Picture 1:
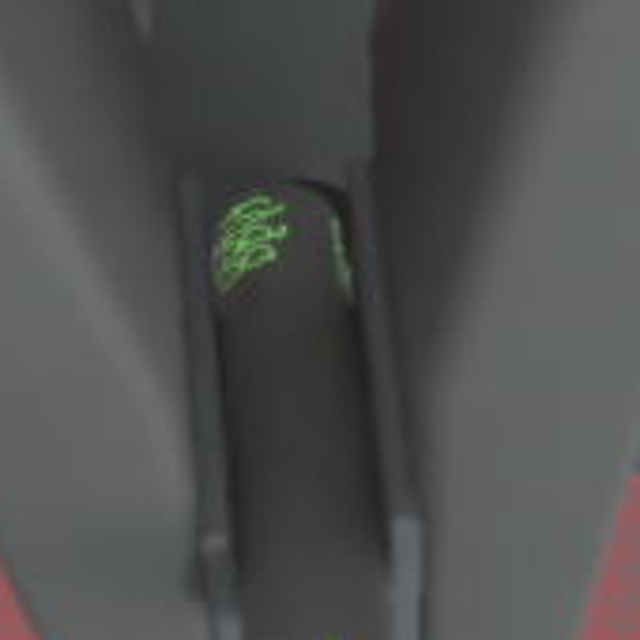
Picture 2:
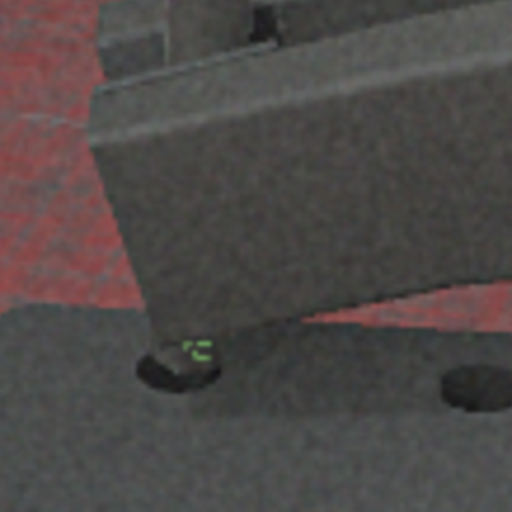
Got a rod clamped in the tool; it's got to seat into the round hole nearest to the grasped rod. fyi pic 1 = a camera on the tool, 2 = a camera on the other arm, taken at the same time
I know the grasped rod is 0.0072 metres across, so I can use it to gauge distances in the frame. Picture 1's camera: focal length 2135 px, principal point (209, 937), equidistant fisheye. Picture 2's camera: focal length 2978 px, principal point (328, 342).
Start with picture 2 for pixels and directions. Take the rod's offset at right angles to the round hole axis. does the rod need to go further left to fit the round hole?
yes
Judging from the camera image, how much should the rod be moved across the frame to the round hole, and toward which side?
0.9 mm toward the left
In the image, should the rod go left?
Yes
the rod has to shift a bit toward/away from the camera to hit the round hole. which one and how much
toward, 1.2 mm
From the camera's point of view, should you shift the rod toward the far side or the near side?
The near side
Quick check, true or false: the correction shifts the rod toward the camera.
True
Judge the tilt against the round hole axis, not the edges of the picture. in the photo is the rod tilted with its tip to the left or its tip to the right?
left
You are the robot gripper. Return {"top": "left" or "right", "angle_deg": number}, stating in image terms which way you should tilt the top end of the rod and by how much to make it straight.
{"top": "left", "angle_deg": 5}
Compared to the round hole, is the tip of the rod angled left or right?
Left.
